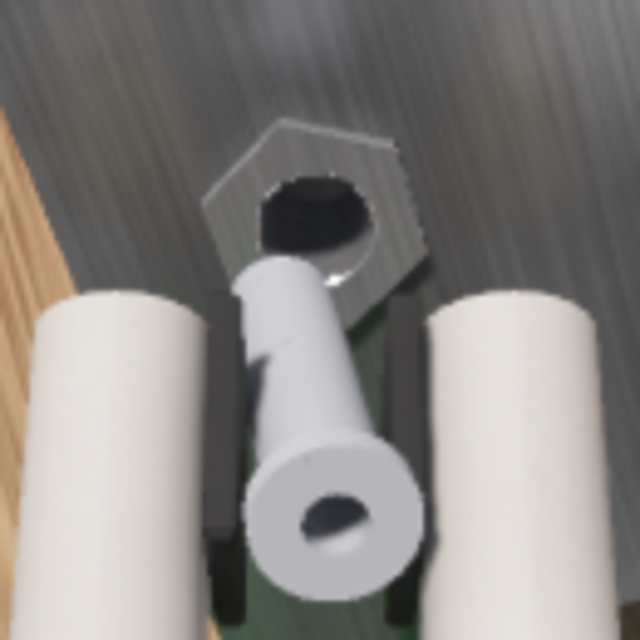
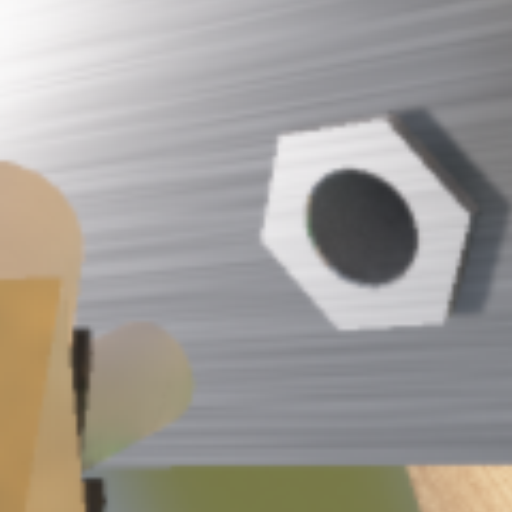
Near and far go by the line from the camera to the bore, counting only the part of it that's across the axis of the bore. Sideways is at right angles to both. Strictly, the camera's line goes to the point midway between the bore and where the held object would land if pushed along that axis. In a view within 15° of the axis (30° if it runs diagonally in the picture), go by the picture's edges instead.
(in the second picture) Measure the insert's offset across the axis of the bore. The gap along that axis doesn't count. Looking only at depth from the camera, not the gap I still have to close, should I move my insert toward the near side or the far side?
Toward the near side.
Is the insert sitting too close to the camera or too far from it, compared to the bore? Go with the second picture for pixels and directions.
Too far
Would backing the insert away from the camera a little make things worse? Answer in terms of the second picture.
Yes
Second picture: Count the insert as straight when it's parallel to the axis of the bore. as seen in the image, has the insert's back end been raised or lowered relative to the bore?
it's been raised.
